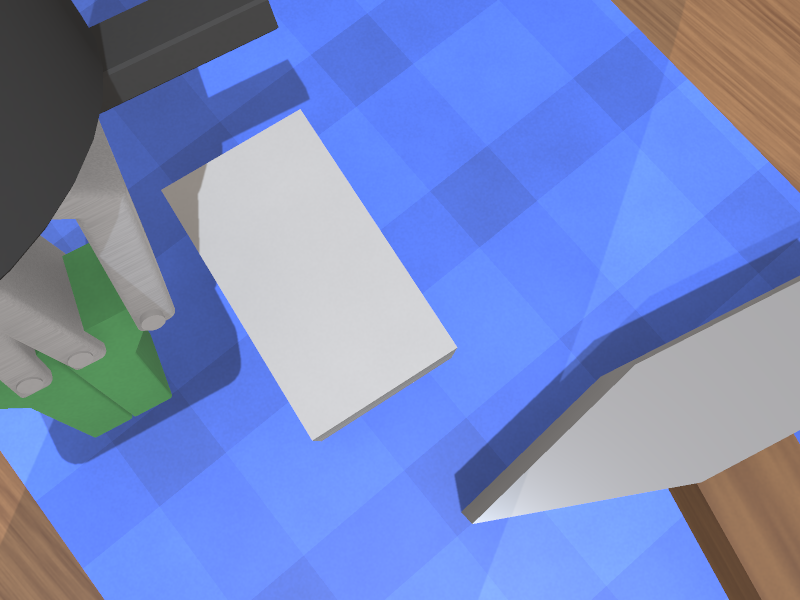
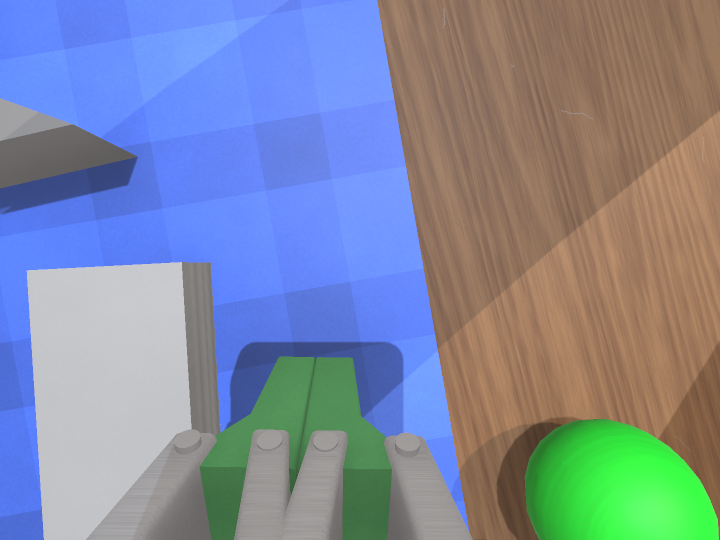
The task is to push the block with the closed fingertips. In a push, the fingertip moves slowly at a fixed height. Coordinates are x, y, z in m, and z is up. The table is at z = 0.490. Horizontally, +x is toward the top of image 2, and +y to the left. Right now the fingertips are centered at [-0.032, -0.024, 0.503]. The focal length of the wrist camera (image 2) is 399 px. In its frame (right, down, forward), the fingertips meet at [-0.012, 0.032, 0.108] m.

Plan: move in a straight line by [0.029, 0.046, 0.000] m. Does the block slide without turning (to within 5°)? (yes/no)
no

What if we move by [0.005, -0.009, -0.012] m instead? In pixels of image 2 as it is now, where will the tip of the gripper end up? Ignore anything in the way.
[349, 357]

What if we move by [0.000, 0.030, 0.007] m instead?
[194, 397]

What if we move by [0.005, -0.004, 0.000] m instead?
[330, 370]
